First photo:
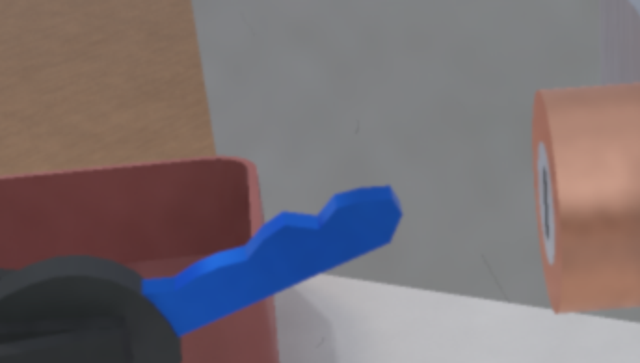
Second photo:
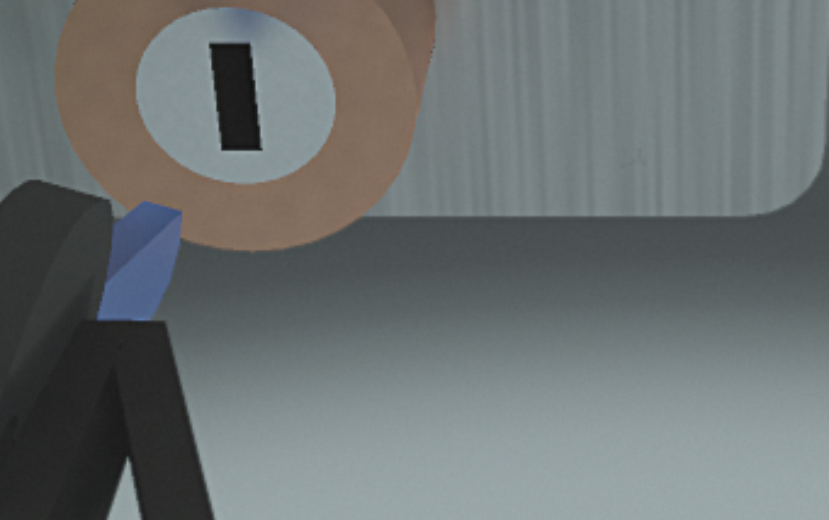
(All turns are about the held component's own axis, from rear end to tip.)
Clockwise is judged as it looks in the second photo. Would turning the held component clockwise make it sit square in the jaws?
No
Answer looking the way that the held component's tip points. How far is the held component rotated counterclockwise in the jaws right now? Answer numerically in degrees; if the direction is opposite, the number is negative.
-17
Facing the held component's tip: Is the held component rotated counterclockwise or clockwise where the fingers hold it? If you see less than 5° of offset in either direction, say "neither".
Counterclockwise
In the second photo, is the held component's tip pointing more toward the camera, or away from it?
Away
